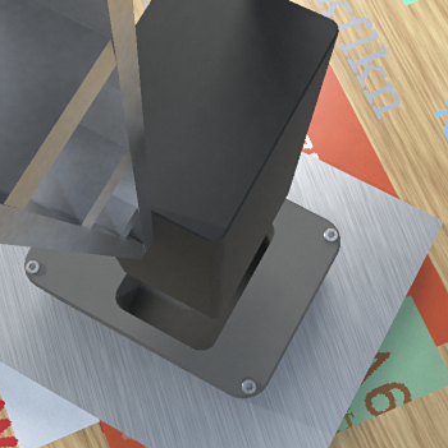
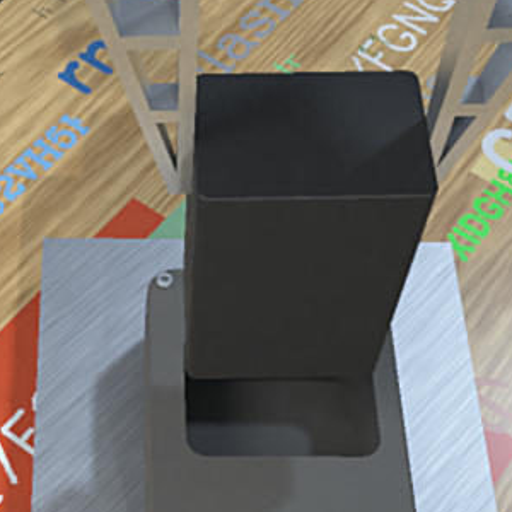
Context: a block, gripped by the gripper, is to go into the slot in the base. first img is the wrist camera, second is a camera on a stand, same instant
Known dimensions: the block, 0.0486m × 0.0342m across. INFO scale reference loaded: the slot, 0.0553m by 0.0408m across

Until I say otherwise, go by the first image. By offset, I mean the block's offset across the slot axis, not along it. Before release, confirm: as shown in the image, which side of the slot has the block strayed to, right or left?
Right
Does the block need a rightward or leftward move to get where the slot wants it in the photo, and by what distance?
Leftward, 5 mm
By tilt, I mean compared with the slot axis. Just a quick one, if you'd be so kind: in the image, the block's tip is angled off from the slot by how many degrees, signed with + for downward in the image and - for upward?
+2°
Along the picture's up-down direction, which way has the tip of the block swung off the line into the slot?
Downward
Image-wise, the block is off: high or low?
High
